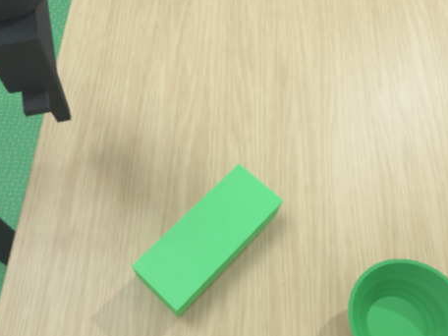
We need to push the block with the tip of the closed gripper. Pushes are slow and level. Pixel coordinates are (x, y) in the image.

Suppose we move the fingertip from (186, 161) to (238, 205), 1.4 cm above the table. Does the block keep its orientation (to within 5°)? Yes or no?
No
